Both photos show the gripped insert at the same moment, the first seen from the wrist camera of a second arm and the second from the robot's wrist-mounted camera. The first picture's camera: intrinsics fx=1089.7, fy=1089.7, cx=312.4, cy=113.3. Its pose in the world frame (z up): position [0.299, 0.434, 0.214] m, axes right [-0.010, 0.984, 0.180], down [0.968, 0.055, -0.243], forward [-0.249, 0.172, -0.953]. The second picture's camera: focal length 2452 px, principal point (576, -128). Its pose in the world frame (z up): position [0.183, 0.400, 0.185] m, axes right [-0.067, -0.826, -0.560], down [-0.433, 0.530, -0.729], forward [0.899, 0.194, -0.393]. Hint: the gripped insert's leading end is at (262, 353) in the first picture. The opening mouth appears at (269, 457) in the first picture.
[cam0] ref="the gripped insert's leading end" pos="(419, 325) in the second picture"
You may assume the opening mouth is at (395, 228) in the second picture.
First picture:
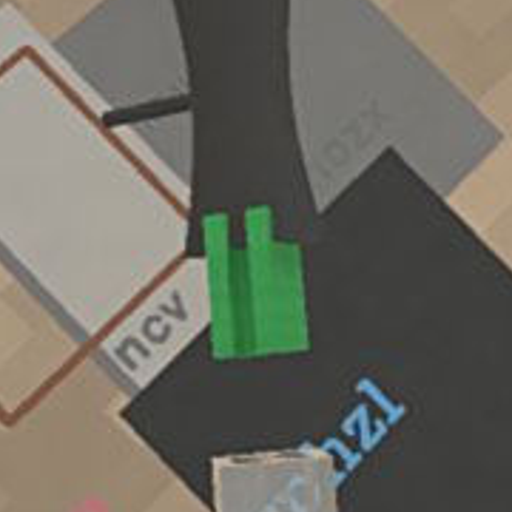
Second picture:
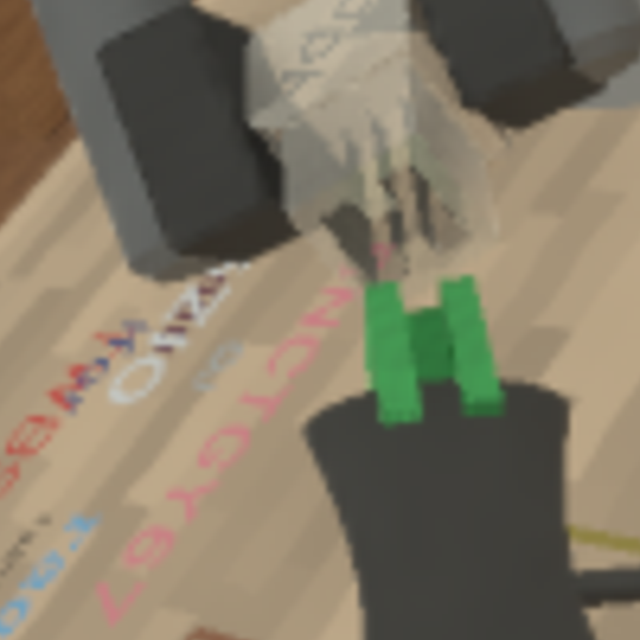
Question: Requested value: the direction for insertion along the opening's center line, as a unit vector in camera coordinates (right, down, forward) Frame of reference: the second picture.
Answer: [-0.14, -0.37, 0.92]
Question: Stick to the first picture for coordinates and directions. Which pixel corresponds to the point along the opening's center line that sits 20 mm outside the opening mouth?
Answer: (252, 220)
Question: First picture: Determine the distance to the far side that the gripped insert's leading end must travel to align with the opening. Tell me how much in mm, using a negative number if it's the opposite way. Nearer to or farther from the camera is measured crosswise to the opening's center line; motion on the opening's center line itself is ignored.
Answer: -1.5
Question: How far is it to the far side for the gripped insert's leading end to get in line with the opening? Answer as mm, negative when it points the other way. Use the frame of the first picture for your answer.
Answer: -1.5
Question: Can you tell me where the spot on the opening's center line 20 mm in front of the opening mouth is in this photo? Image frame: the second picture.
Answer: (422, 423)
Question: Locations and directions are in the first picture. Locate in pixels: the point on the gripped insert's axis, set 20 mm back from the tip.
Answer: (243, 130)
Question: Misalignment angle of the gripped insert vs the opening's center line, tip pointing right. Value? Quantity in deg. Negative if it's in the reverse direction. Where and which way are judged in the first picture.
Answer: +1
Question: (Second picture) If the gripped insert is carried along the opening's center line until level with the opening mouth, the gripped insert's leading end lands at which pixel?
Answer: (408, 247)
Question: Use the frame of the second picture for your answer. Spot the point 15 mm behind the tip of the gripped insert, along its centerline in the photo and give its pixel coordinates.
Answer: (449, 487)
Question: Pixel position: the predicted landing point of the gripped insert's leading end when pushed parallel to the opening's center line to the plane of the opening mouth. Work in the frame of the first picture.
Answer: (269, 455)
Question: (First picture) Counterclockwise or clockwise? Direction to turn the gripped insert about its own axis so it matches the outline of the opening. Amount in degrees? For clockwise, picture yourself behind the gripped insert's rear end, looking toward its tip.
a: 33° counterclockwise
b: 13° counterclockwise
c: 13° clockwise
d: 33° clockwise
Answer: a
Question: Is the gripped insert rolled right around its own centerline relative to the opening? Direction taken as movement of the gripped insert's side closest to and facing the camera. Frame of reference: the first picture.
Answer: No
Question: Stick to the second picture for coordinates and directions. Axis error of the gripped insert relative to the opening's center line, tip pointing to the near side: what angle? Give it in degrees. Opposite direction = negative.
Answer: +1
